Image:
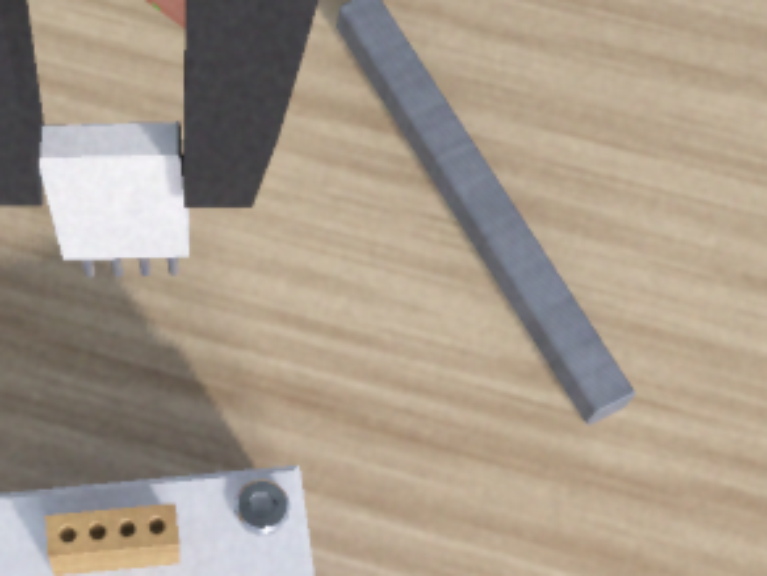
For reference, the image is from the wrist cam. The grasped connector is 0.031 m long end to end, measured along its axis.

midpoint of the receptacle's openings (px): (112, 529)
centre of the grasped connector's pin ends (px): (131, 271)
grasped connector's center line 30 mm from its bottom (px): (110, 146)
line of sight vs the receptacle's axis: 14.5°
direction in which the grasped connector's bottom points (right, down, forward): [0.07, 0.39, 0.92]
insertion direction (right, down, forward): [0.01, 0.35, 0.94]
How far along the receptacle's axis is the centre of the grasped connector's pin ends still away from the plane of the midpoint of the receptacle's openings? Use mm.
Hard to tell from nearly end-on: probably 0 to 14 mm. A look from the side would settle it.
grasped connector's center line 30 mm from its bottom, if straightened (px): (125, 157)
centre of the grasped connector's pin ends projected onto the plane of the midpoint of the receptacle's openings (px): (132, 273)
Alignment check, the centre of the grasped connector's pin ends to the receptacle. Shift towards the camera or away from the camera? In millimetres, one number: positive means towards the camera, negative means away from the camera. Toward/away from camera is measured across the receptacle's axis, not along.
32
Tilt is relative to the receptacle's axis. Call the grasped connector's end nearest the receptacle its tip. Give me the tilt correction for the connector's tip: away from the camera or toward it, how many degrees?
Away from the camera, 2.7°
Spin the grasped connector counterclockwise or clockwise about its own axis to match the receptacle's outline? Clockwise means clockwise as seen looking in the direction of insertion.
counterclockwise
